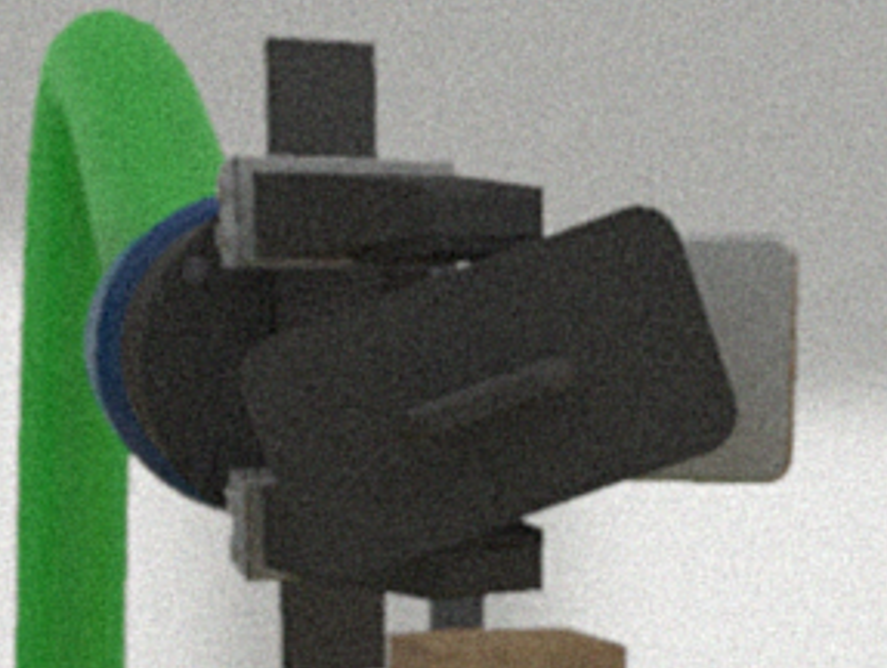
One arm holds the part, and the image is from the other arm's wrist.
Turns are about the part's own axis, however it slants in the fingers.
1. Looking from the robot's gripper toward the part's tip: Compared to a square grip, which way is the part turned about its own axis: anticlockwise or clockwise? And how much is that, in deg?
19° clockwise
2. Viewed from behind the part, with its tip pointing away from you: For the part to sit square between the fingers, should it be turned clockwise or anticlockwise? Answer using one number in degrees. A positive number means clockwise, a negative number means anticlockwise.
-19
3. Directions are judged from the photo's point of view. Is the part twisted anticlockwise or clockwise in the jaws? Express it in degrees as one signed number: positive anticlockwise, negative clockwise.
19
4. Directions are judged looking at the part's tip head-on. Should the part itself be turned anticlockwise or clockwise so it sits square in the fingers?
Clockwise
